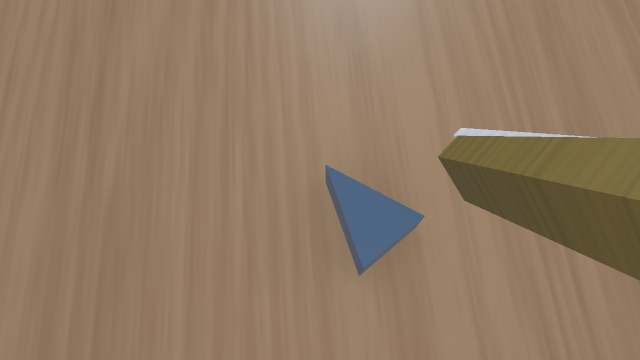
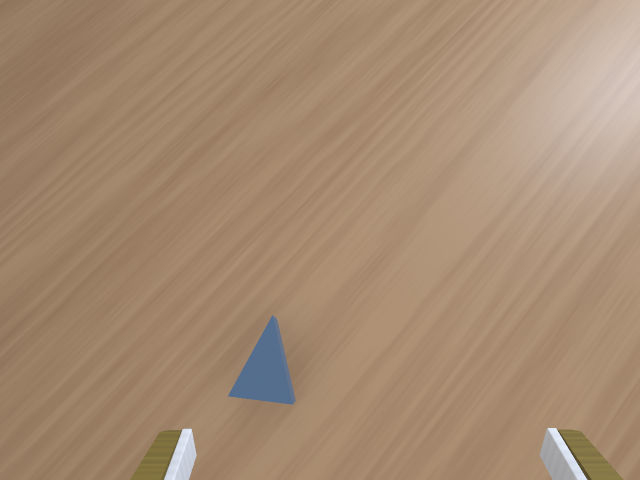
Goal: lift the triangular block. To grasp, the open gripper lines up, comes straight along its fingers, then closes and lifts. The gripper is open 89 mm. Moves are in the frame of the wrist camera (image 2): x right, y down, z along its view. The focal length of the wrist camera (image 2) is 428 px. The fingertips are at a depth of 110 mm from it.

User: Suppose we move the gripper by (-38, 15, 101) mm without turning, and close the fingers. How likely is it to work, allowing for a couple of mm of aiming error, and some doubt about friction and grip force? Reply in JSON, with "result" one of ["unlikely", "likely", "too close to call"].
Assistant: {"result": "likely"}

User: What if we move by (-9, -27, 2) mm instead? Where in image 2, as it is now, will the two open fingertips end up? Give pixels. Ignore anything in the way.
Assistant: (161, 335) and (501, 333)
